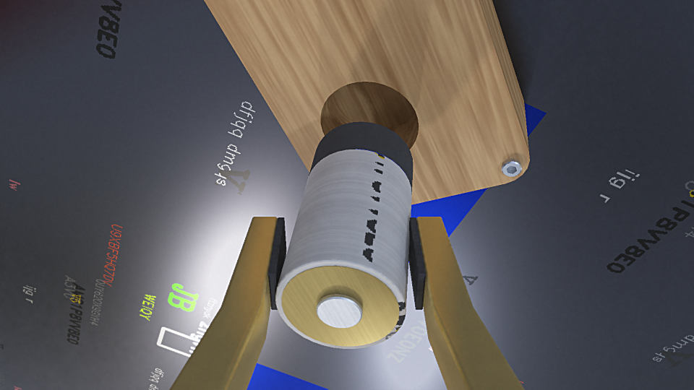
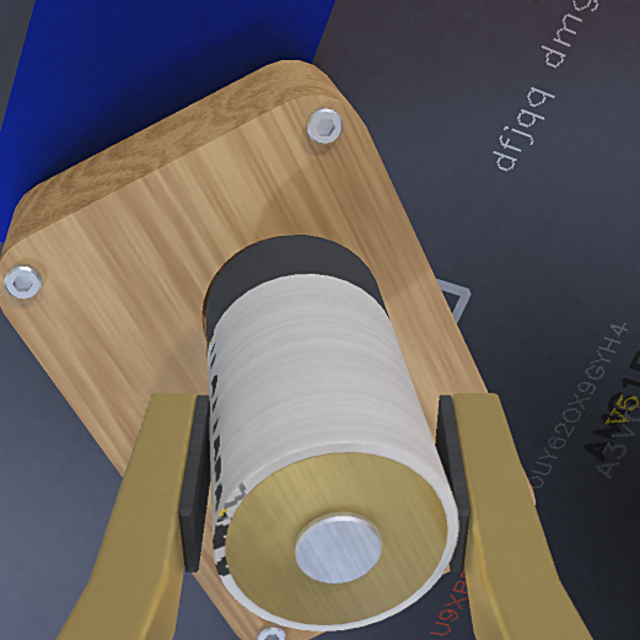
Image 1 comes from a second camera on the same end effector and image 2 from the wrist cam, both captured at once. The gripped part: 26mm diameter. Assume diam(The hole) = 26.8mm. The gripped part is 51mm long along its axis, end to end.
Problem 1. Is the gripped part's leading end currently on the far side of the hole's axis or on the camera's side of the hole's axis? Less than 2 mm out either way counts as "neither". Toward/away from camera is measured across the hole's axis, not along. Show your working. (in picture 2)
Picture 2: tip at [294, 314], hole at [286, 314]
Picture 1: tip at [363, 163], hole at [369, 125]
Let g be the gap along the axis, d the offset away from picture 2's camera, and s the offset to the right in picture 2
s ≈ 1.2 mm
In picture 2 it looks 0.3 mm out along the axis: 0.44 g + 0.9 d - 0.01 s = 0.3
In picture 1 it looks 10.1 mm out along the axis: 0.58 g - 0.73 d + 0.35 s = 10.1
Solving: g = 10.6 mm, d = -4.8 mm
Final answer: camera's side
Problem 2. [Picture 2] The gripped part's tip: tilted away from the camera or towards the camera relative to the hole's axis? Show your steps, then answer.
If it were straight, the gripped part would be seen about 27° from end-on
It's seen about 29° from end-on
Its back end leans 29 - 27 = 2° away from the camera, so its tip points towards the camera
Final answer: towards
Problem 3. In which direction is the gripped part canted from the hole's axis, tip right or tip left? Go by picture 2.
right
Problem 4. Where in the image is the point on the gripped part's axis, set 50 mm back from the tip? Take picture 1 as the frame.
[339, 308]
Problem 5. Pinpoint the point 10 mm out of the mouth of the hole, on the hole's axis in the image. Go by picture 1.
[363, 147]
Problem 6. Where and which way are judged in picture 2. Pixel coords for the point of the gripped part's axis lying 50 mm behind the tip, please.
[337, 543]
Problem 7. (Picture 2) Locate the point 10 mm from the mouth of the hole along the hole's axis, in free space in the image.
[295, 342]
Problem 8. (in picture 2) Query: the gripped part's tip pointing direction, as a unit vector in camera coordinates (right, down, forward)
[-0.12, -0.49, 0.86]
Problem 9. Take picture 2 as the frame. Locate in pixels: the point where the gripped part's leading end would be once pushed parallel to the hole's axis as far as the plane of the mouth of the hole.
[285, 285]
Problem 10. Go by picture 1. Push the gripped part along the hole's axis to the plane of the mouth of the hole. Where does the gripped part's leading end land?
[369, 140]
